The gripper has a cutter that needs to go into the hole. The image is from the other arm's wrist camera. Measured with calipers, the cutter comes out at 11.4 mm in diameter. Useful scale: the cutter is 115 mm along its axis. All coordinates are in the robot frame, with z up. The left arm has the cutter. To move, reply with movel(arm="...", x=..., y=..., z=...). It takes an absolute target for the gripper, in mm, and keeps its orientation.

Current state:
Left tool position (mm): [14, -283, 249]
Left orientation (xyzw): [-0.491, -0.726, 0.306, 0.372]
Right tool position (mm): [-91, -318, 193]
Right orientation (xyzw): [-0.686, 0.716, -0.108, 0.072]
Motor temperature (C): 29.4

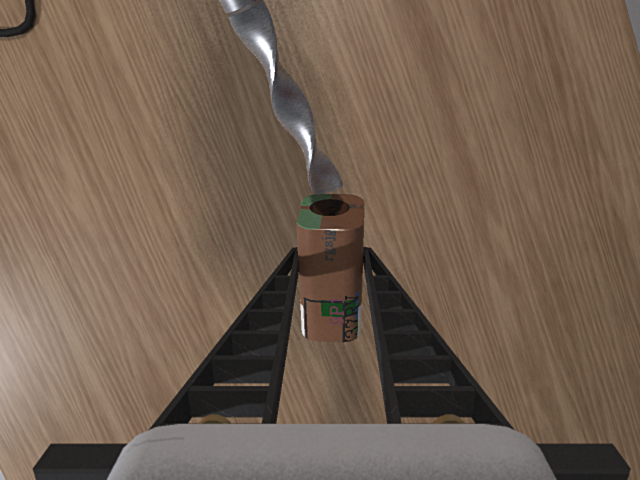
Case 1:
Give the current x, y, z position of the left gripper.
[14, -283, 249]
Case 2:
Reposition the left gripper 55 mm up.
movel(arm="left", x=14, y=-283, z=304)
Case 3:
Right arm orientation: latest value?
[-0.686, 0.716, -0.108, 0.072]
